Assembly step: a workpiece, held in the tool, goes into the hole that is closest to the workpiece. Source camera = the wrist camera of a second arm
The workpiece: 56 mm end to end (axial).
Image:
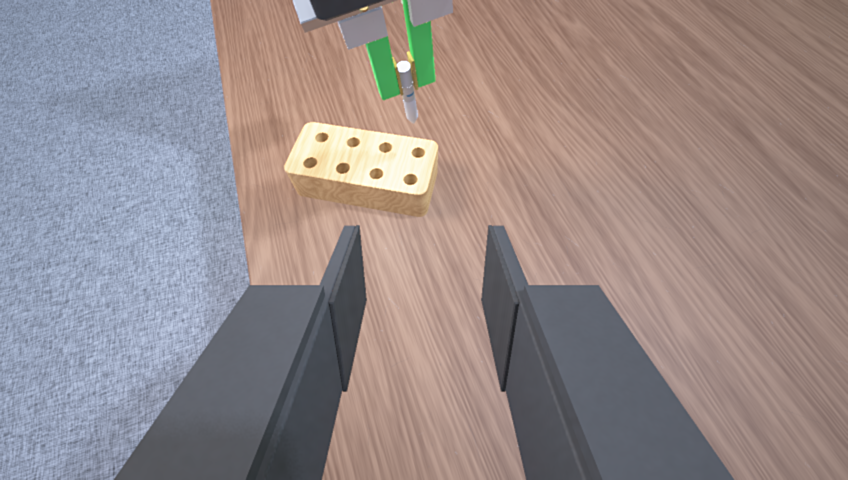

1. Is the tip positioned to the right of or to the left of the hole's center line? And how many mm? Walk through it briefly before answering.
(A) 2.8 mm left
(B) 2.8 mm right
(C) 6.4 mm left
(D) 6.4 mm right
Tip at (413, 122), hole at (418, 152)
Gap along the axis ≈ 35.5 mm
Pushed straight in, it lands at (415, 153)
Its miss has a component of 3.2 px to the left
Scale that way ≈ 1.15 px/mm
Offset = 3.2 / 1.15 = 2.8 mm
Final answer: A
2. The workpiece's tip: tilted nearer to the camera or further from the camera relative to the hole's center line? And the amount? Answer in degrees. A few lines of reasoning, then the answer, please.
If it were straight, the workpiece would be seen about 46° from end-on
It's seen about 38° from end-on
Its upper end leans 46 - 38 = 8° nearer to the camera, so its tip points further from the camera
Final answer: 8 deg further
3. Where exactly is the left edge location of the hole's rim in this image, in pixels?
(411, 152)
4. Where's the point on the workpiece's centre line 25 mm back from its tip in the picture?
(409, 100)
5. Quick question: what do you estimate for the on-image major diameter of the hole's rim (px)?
14
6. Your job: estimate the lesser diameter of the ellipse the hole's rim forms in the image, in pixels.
11
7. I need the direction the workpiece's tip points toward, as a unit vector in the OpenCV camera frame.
[0.09, 0.34, 0.94]
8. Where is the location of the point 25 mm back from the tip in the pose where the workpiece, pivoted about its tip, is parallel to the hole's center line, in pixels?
(412, 96)
